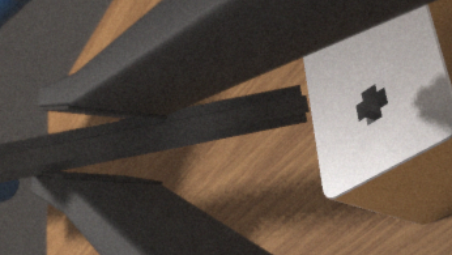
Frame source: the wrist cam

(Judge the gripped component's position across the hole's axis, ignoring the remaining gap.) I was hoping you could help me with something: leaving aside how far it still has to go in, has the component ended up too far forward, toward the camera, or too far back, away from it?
forward
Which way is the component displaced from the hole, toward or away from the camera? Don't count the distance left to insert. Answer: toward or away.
toward
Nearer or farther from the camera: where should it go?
farther
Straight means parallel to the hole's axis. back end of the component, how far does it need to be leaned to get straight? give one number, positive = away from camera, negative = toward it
-11°
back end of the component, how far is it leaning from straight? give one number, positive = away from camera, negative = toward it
+11°
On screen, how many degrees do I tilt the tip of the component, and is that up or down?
29°, down
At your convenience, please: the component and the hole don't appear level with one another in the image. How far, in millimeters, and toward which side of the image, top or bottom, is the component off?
Toward the bottom, 4 mm
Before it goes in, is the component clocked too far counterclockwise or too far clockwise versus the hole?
clockwise
